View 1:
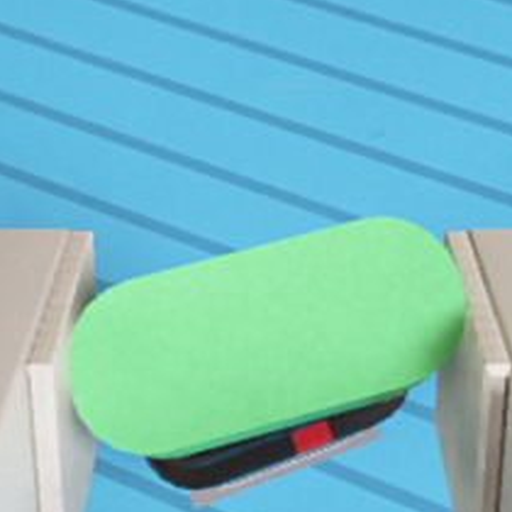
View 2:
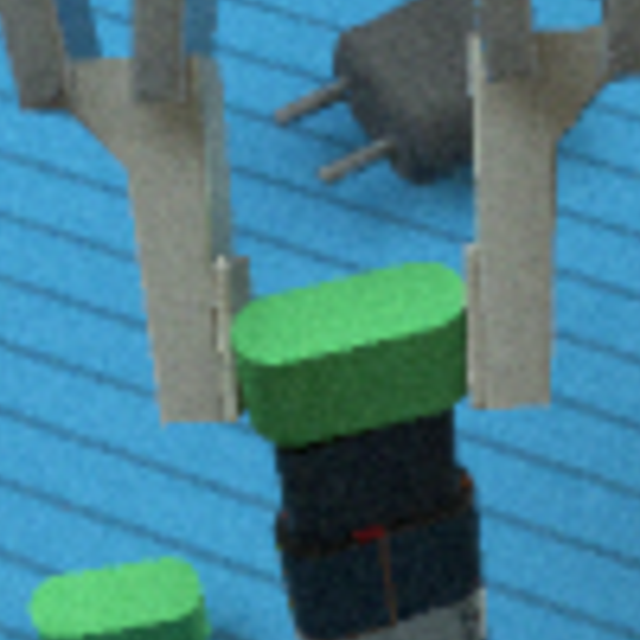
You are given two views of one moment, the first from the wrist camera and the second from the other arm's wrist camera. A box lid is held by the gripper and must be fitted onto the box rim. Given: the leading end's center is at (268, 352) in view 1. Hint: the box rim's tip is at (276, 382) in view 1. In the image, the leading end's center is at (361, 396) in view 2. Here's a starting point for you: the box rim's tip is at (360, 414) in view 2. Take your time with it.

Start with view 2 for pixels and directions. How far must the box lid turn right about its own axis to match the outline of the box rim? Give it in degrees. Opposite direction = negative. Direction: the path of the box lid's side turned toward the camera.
5

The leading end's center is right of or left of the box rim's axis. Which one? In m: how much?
0.0005 m right

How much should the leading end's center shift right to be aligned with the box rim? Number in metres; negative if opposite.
-0.0005

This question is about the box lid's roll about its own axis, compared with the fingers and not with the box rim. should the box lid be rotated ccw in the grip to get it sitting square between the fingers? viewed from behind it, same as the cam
no

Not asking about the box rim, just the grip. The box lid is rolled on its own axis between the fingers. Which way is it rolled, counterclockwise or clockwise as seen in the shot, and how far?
Counterclockwise, 15°

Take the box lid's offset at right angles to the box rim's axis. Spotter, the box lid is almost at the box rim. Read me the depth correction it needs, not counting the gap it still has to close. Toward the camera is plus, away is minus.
-2.3 mm

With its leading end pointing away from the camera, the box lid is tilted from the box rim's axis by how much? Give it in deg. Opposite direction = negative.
0
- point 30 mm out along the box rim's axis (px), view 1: (279, 350)
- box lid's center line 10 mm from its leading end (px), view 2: (353, 344)
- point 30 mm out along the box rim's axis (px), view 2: (336, 255)
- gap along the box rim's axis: 0.0059 m
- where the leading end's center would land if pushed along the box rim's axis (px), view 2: (365, 425)
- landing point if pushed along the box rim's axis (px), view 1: (268, 358)
